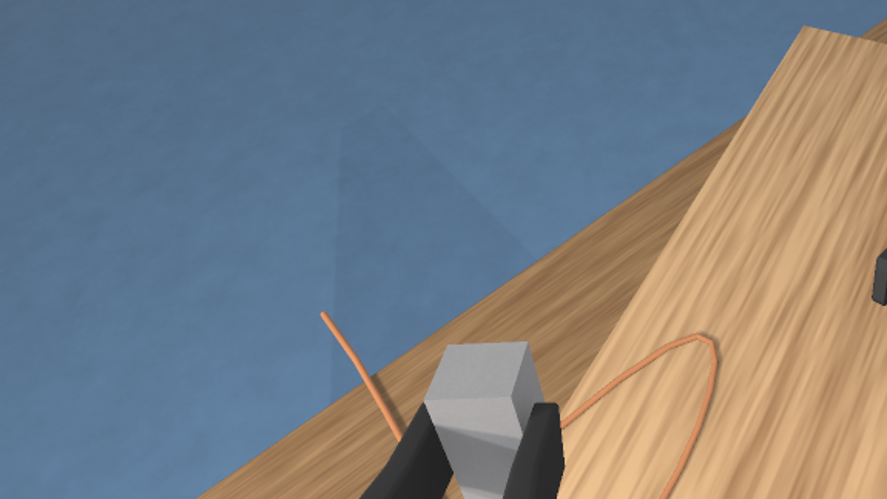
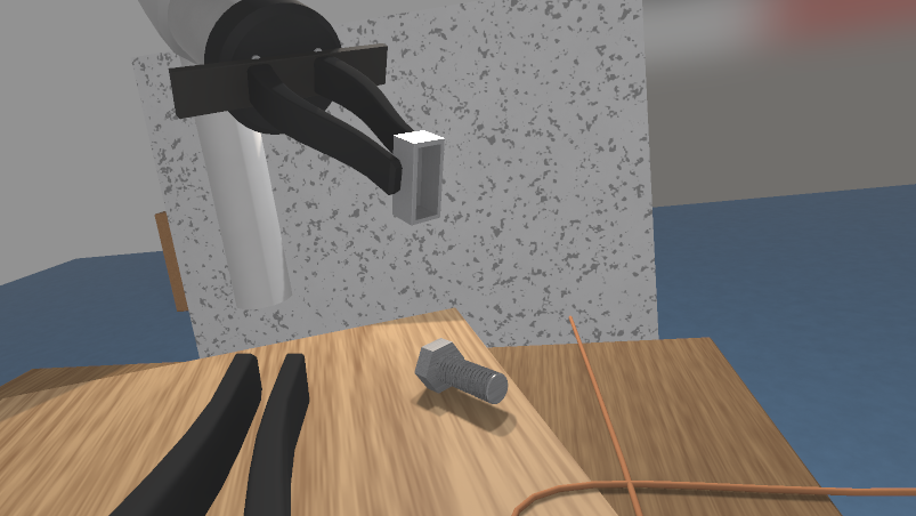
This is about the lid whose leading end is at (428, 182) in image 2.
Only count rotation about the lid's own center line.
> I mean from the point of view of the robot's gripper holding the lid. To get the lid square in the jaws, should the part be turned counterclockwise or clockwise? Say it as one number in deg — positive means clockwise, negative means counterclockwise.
3.6
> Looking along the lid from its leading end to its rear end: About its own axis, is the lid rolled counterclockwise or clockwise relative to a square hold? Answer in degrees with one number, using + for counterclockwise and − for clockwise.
-3.6
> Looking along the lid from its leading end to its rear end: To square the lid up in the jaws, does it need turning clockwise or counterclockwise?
counterclockwise
